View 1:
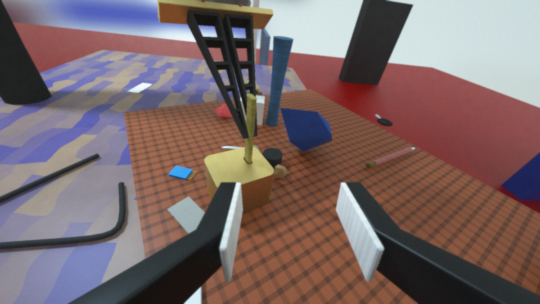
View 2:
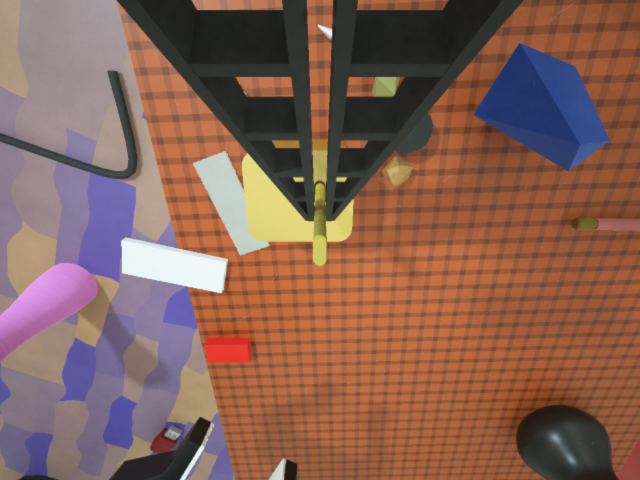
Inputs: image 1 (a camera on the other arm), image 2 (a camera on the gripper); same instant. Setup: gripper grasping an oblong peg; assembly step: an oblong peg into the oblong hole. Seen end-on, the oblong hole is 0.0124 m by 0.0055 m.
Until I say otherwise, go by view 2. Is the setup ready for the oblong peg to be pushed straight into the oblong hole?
Yes. It's lined up and straight, so guide it straight in.
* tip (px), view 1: (247, 160)
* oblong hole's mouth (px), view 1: (247, 160)
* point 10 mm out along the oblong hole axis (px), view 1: (248, 152)
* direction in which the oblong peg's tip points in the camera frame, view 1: [-0.12, 0.78, 0.61]
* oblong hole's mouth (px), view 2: (320, 192)
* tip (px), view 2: (319, 193)
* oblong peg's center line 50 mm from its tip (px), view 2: (319, 229)
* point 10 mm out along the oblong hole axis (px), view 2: (320, 198)
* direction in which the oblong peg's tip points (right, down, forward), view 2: [0.00, -0.42, 0.91]
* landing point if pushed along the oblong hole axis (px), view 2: (319, 193)
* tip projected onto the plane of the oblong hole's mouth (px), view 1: (247, 160)
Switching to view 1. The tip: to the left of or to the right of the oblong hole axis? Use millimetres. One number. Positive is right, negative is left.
0
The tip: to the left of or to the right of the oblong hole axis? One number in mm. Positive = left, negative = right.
0
